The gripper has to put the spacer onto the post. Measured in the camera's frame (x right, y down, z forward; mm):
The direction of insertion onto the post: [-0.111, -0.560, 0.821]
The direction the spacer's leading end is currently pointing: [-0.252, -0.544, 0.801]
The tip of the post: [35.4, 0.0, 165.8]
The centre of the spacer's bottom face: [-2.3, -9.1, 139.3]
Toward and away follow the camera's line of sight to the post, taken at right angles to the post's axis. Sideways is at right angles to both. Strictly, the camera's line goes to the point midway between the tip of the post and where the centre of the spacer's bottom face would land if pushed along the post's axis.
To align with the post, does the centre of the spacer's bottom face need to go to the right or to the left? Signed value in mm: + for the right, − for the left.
29.0
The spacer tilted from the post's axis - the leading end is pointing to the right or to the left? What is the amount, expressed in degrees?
8° left
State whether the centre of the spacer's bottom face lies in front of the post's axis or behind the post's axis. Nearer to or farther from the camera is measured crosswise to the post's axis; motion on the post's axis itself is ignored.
in front
